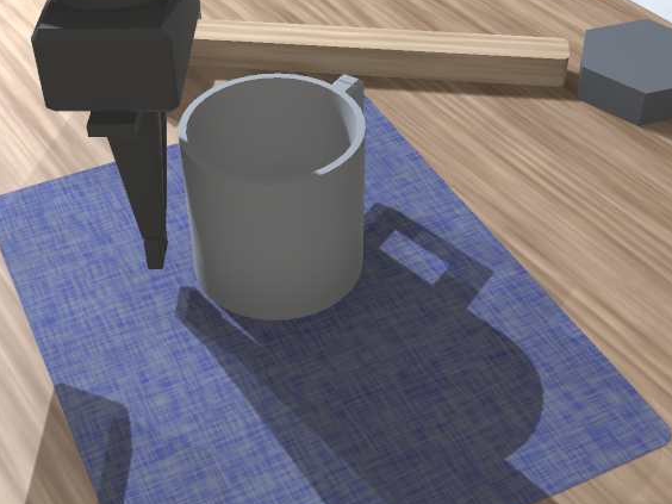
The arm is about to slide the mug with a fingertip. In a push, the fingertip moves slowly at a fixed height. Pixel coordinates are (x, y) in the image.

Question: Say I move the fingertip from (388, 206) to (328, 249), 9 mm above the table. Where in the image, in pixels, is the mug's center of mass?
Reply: (282, 200)

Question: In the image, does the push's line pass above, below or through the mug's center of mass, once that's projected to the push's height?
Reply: Below it

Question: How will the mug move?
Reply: It slides, and turns clockwise by about 30° (seen from above).
